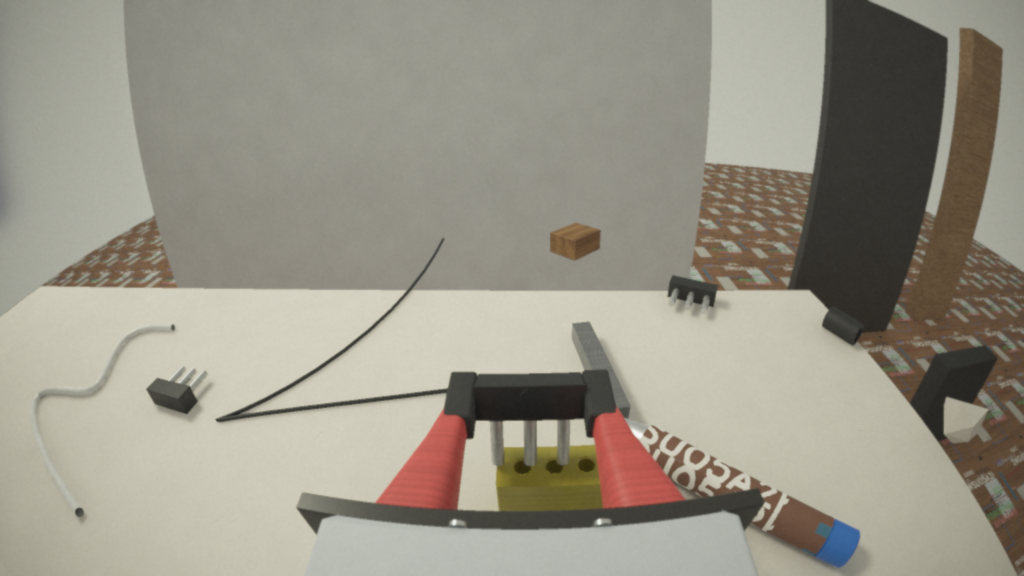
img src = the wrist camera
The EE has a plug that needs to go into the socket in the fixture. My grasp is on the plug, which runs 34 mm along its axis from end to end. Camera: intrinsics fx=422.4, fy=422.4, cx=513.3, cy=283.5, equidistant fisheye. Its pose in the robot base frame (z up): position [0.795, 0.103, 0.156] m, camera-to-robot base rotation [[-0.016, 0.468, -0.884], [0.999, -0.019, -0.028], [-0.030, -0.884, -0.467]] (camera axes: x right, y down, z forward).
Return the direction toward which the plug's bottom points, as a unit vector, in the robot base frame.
[0.36, 0.00, -0.93]
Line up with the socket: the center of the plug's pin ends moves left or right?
Right
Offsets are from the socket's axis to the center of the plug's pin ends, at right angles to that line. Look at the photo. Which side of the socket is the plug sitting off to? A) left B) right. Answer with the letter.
A
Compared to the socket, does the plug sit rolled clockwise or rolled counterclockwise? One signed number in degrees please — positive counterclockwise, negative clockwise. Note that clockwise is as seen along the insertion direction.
0
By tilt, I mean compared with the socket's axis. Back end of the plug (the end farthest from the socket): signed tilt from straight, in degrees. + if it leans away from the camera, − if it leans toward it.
21°
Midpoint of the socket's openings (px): (554, 465)
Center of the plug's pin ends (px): (530, 462)
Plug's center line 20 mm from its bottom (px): (530, 414)
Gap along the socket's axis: 2.1 mm
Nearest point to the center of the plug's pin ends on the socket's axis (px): (554, 462)
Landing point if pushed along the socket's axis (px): (530, 465)
